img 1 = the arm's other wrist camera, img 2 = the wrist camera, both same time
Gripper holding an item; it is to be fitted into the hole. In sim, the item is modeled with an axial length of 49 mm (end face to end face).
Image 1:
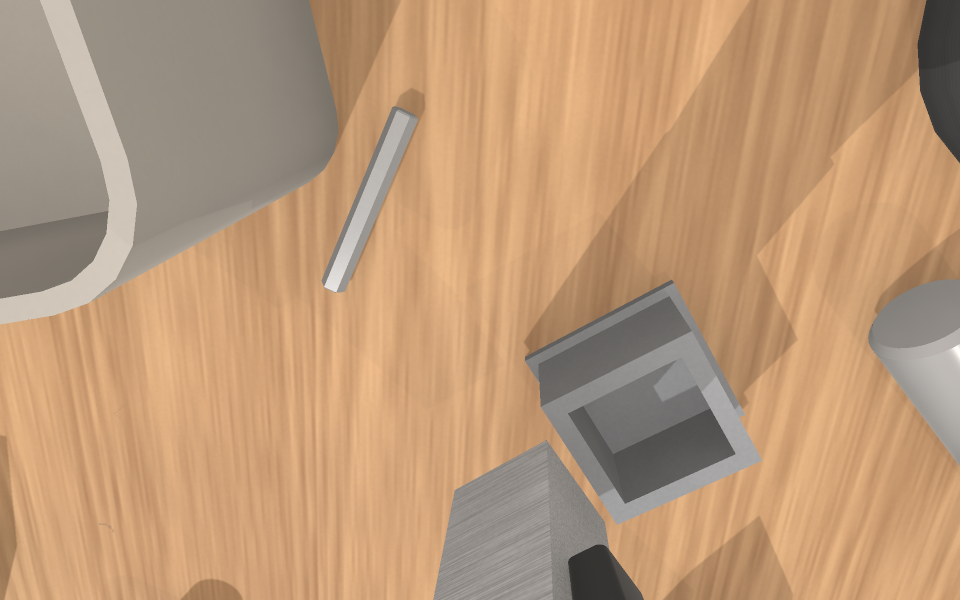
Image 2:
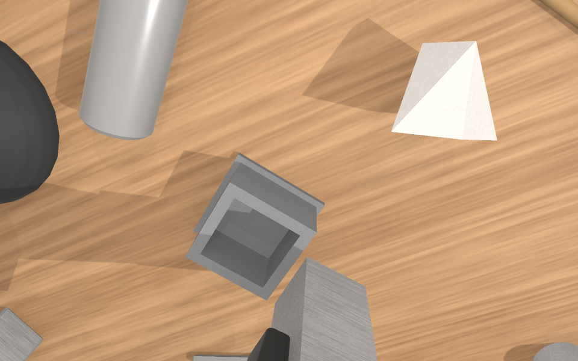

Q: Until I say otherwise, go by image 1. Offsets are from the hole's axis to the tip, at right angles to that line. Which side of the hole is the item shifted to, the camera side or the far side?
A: The far side, 8.3 mm.
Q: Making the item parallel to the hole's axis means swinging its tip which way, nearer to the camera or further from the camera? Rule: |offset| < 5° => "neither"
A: neither
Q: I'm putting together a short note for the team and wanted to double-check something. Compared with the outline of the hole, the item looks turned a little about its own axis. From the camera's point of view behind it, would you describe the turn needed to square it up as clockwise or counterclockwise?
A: Clockwise
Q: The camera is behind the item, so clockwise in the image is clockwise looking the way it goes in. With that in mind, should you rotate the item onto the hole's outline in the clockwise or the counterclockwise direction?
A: Rotate it in the clockwise direction.
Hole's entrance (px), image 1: (652, 433)
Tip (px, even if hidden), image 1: (529, 503)
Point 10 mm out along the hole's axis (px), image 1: (663, 465)
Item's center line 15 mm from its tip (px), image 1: (529, 558)
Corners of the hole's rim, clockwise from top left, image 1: (567, 413), (681, 357), (735, 454), (625, 503)
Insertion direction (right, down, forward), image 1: [0.06, -0.35, 0.94]
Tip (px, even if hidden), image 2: (319, 293)
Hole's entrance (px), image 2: (249, 244)
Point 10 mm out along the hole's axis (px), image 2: (243, 262)
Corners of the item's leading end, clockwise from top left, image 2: (308, 258), (361, 285), (329, 325), (278, 300)
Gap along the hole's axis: 4.1 mm
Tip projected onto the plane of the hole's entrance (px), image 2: (319, 285)
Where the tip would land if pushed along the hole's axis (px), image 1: (529, 489)
